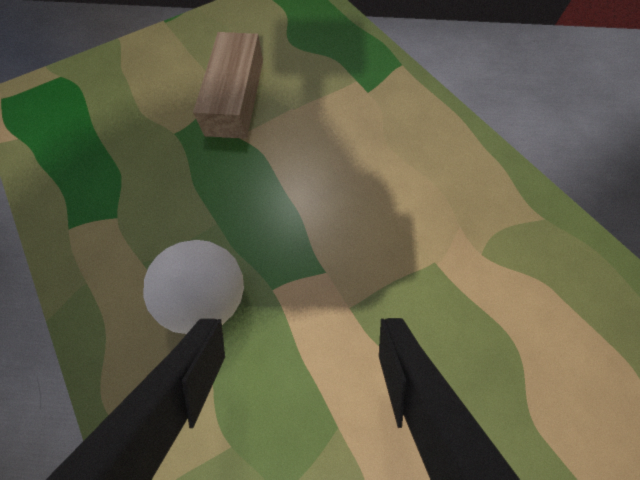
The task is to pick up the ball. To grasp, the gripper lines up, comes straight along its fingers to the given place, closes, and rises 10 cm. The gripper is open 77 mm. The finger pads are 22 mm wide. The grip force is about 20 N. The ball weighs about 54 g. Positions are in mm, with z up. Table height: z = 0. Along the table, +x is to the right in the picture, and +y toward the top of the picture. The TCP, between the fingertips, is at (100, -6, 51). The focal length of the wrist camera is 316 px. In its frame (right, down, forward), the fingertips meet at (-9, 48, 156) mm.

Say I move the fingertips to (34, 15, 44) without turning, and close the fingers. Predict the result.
It slips out of the fingers as they lift.
